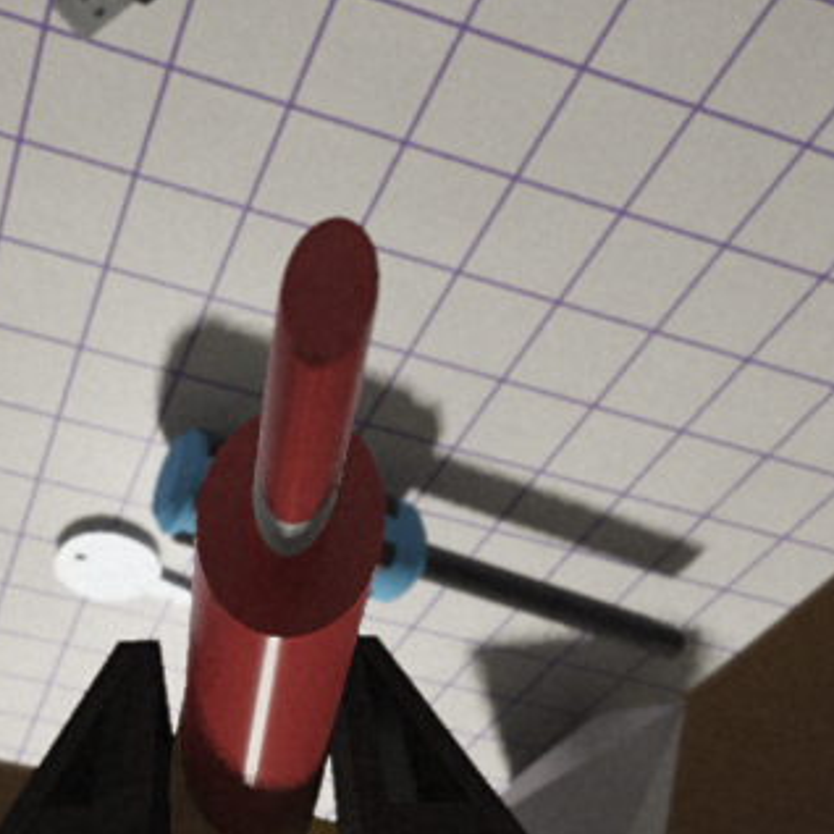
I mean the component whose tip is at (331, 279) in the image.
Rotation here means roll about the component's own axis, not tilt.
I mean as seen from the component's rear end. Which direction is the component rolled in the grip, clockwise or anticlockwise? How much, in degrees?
anticlockwise, 13°
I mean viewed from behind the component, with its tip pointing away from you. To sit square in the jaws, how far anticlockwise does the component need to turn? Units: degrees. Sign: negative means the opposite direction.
-13
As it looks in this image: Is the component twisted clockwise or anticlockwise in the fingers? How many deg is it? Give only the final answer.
clockwise, 13°
